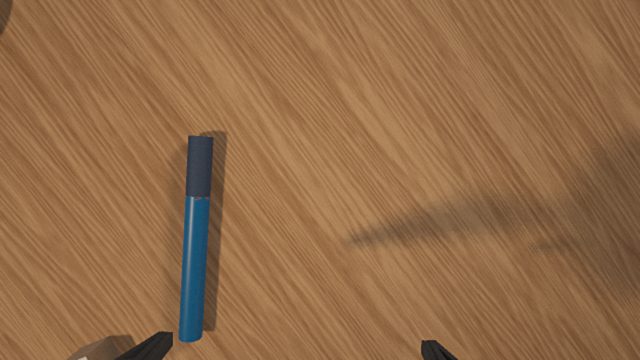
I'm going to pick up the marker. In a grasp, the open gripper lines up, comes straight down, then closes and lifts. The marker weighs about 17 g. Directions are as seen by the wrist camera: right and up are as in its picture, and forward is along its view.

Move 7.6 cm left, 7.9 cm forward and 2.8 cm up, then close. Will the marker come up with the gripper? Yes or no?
No
